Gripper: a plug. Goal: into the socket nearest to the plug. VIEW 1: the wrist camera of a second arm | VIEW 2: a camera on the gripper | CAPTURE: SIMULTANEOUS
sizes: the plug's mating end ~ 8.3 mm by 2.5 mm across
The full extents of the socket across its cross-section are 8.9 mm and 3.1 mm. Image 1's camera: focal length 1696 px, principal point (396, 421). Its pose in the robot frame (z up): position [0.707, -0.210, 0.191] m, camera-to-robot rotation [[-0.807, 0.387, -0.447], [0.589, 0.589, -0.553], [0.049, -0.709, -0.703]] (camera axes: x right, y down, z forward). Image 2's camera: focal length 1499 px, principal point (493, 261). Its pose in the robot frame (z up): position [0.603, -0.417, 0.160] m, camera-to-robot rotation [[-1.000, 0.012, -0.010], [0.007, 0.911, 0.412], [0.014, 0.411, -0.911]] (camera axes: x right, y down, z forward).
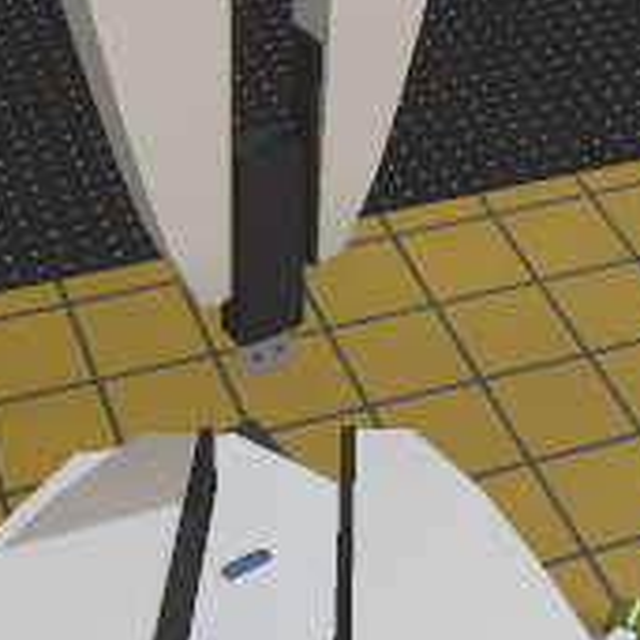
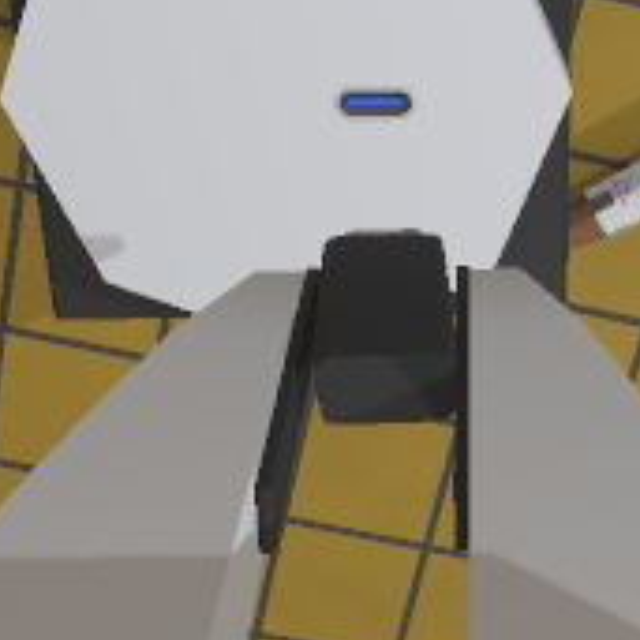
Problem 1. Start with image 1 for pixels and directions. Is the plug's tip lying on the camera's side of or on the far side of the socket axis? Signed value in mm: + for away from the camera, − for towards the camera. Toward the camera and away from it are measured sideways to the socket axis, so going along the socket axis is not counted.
1.2
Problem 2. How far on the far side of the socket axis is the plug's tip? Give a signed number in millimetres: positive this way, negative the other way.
1.2
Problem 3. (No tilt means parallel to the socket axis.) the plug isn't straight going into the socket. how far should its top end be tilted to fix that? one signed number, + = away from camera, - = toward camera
-7°
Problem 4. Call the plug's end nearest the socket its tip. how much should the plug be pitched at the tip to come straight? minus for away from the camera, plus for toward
-7°
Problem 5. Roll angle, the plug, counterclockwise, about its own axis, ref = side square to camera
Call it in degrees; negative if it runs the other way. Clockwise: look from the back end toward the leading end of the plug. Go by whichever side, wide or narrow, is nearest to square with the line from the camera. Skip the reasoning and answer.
33
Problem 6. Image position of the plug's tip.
(263, 367)
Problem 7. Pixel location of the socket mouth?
(246, 563)
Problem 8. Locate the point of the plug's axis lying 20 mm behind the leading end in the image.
(262, 247)
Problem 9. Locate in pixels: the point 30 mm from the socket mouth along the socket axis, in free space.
(243, 429)
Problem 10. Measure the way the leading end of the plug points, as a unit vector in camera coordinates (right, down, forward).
[-0.04, 0.79, 0.62]
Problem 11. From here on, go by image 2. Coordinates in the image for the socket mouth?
(375, 103)
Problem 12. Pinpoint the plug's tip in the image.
(383, 241)
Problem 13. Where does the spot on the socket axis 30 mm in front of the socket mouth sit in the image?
(358, 194)
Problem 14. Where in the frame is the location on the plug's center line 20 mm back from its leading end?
(385, 313)
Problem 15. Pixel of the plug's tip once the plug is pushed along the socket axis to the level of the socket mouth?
(401, 107)
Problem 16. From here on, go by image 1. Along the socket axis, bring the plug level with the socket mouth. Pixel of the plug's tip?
(264, 557)
